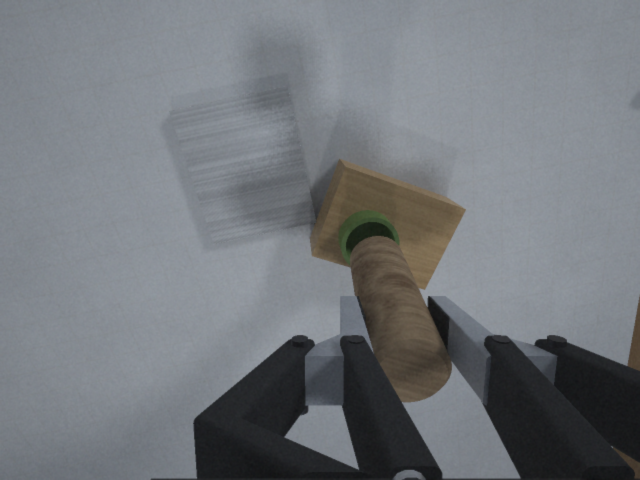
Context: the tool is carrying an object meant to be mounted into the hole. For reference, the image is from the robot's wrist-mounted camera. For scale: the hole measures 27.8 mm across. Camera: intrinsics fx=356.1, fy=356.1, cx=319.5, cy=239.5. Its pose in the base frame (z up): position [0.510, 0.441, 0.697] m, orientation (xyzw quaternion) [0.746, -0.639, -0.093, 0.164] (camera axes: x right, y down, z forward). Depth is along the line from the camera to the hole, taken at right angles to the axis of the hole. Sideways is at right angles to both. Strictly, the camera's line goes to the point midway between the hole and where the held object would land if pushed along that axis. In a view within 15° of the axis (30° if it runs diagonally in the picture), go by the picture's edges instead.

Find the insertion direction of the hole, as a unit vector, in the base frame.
[0.00, 0.00, -1.00]
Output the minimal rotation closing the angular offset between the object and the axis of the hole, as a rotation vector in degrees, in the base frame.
[3, 5, 0]
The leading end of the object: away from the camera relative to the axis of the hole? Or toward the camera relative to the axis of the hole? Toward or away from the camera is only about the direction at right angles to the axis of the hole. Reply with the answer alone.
away
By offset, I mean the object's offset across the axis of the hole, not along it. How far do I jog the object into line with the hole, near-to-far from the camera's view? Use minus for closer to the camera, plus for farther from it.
-1.2 mm
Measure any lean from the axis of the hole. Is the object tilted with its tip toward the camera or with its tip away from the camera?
It's tilted 2° with its tip toward the camera.
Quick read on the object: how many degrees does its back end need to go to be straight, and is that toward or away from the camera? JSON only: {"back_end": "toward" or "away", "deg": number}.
{"back_end": "toward", "deg": 2}
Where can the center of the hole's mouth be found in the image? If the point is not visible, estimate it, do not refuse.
[370, 245]
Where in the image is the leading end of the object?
[375, 258]
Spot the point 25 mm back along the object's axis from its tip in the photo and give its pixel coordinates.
[383, 284]
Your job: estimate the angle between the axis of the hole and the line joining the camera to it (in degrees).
25
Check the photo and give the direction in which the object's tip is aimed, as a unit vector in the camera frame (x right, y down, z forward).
[0.00, -0.43, 0.90]
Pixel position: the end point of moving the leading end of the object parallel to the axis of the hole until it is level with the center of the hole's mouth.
[370, 247]
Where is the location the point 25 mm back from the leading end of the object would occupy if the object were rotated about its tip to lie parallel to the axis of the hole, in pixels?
[387, 280]
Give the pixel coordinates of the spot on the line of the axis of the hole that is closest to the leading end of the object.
[376, 255]
